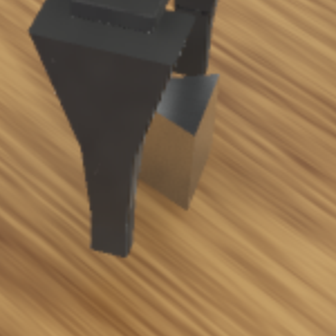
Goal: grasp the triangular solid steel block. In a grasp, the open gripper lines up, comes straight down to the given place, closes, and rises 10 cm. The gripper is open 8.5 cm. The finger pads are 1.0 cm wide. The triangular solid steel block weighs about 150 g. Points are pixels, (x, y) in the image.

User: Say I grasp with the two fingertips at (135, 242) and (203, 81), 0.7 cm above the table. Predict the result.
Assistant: It's held firmly, and lifts cleanly.
